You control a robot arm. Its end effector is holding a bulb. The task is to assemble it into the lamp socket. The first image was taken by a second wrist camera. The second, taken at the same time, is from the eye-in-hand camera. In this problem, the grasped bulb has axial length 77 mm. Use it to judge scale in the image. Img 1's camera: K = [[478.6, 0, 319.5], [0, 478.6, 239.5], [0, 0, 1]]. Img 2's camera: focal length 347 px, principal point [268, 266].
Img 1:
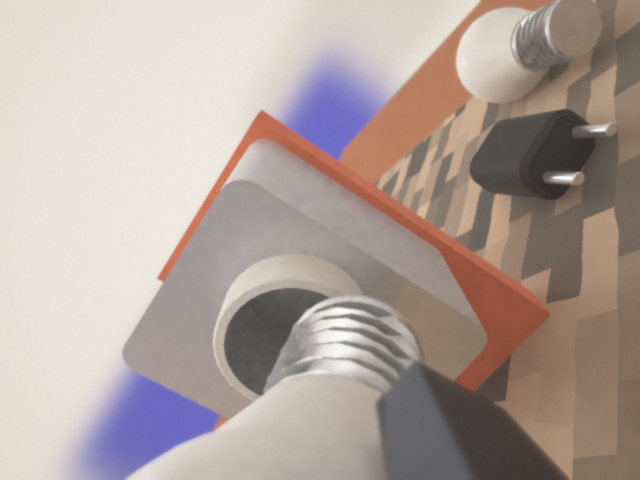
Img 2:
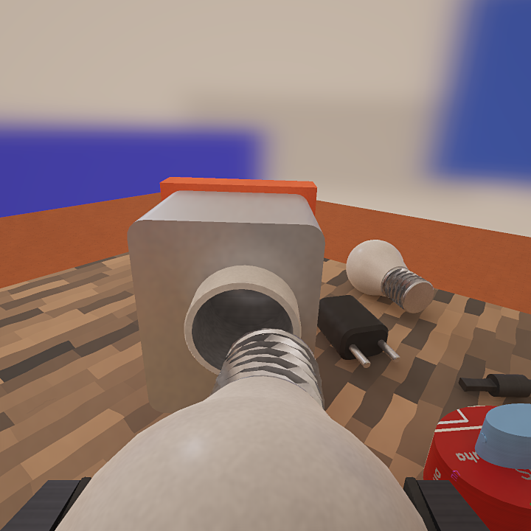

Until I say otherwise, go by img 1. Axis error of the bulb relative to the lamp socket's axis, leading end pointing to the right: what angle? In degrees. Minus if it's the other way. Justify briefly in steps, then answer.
Leading end at [356, 352]
20 mm back along its center line: [339, 425]
If it were straight, that would be at [365, 432]
The difference has a component of 25.8 px to the left
At about 6.64 px/mm, that's 25.8 / 6.64 = 3.9 mm
Its rear end leans asin(3.9 / 20) = 11° that way, so its leading end points to the right
=> 11

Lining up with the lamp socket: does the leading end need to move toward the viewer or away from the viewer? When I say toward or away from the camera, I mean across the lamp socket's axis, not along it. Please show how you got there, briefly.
Img 1: leading end at [356, 352], lamp socket at [292, 348]
Img 2: leading end at [271, 371], lamp socket at [242, 334]
Let g be the gap along the axis, d the offset away from img 1's camera, and s the offset to the right in img 1
s ≈ 12.2 mm
In img 1 it looks -0.2 mm out along the axis: 0.58 g + 0.81 d - 0.09 s = -0.2
In img 2 it looks 8.8 mm across the axis (right is positive): -0.76 d + 0.65 s = 8.8
Solving: g = 3.1 mm, d = -1.1 mm
=> away

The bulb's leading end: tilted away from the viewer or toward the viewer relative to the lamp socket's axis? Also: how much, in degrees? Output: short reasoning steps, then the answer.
If it were straight, the bulb would be seen about 36° from end-on
It's seen about 34° from end-on
Its rear end leans 36 - 34 = 2° toward the viewer, so its leading end points away from the viewer
=> away, 2 degrees
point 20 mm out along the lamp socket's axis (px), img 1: [286, 424]
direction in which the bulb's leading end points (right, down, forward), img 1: [0.19, -0.33, 0.92]
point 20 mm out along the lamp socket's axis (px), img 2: [236, 387]
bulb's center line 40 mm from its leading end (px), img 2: [256, 498]
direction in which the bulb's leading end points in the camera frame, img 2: [0.07, -0.20, 0.98]
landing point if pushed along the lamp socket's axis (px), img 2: [271, 363]
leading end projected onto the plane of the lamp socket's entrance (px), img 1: [354, 343]

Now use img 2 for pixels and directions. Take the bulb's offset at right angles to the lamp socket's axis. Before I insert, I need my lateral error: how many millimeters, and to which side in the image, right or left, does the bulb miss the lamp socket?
8.1 mm, right

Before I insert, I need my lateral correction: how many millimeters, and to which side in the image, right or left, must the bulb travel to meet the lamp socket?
8.1 mm, left
